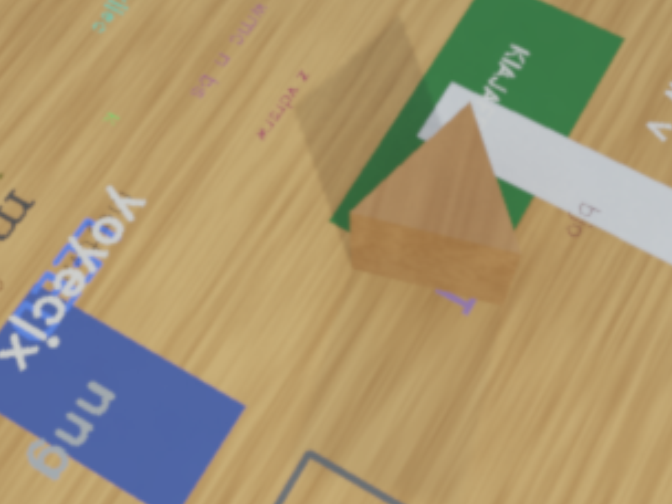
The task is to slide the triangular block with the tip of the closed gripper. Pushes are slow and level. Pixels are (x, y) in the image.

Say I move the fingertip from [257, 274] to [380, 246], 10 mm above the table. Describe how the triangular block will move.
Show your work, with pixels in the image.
In the image, it goes mostly right.
The center of mass is at [441, 218]. Projected to the push's height, it's at [439, 232].
The push's line passes through the center of mass.
Pushing right, through the center of mass, slides it with almost no turn.
Answer: It slides along with almost no turn.
